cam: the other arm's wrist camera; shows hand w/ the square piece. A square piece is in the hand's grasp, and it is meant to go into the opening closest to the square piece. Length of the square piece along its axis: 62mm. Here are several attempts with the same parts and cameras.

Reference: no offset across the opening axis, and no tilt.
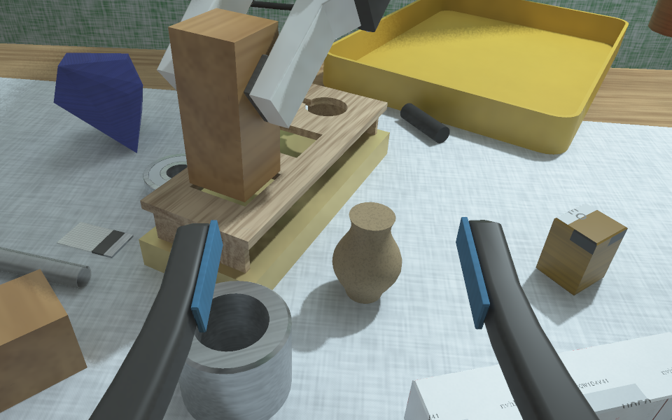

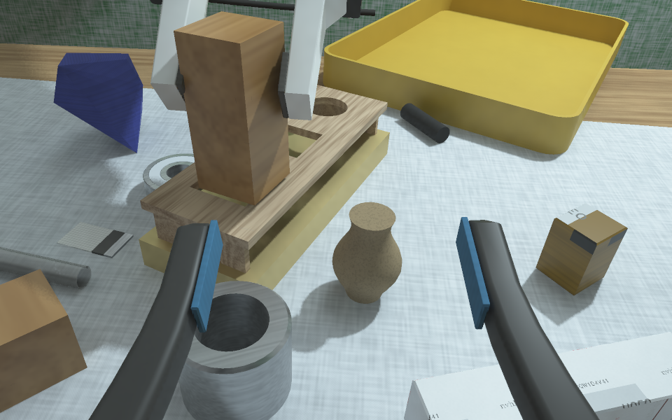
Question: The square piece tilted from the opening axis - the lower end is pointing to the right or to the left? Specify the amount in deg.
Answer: Right, 1.8°

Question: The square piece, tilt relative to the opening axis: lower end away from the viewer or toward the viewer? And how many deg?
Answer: Toward, 1.2°

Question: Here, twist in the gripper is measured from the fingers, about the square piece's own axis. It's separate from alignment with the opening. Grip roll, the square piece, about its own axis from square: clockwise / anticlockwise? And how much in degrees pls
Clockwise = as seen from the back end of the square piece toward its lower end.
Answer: Clockwise, 22.8°

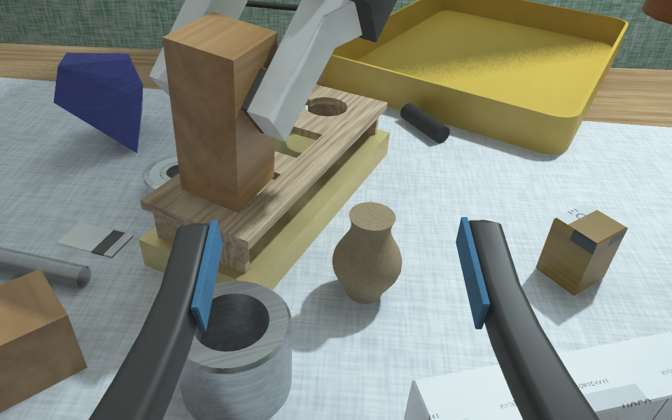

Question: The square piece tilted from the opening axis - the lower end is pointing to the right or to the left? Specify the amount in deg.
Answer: Left, 1.7°

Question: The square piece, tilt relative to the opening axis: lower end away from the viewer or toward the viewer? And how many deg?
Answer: Away, 5.3°

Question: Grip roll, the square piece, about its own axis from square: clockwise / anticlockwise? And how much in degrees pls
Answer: 0.0°
